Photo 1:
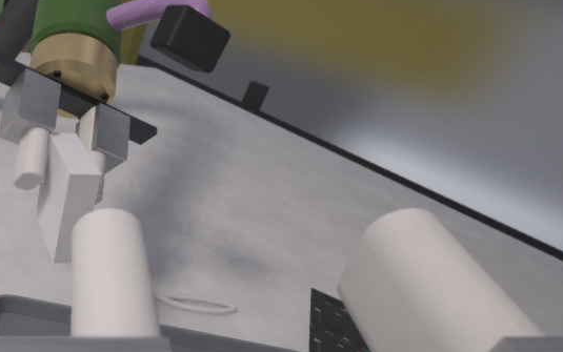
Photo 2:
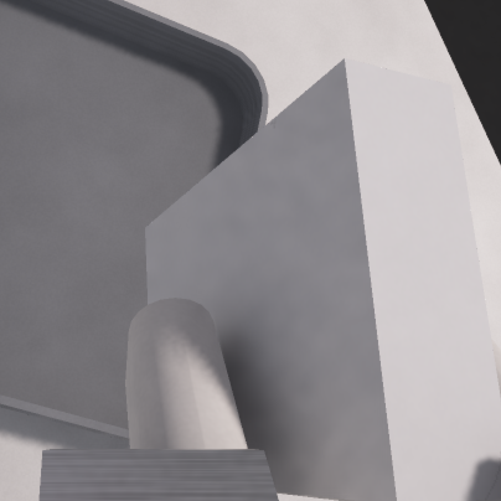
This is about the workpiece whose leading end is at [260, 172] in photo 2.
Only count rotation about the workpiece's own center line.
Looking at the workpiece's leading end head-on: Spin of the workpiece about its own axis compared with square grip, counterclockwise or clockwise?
counterclockwise
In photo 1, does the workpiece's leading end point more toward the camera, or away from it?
toward
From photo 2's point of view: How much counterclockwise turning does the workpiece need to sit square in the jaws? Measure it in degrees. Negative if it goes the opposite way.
+18.8
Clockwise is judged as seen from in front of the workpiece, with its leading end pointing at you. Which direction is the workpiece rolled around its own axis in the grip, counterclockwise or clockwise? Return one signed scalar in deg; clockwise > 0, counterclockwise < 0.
-18.8
